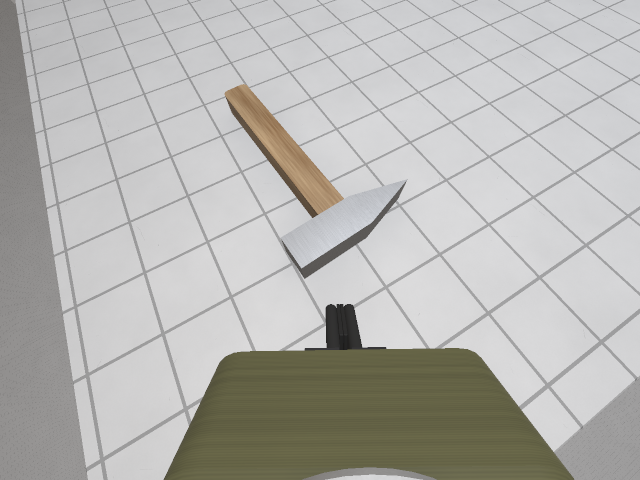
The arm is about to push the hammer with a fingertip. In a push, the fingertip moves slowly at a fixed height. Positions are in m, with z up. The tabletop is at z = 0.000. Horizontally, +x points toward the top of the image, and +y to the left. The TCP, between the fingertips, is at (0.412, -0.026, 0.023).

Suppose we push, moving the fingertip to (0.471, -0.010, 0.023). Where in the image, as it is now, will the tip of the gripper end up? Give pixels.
(315, 237)

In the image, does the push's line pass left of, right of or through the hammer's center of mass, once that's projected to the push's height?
Left of it

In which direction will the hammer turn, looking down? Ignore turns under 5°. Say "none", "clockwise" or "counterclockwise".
clockwise

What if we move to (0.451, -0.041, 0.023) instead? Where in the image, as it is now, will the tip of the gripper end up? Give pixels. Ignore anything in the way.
(358, 261)

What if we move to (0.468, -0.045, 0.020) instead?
(361, 242)

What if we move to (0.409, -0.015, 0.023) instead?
(322, 322)

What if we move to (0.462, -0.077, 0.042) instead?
(414, 237)
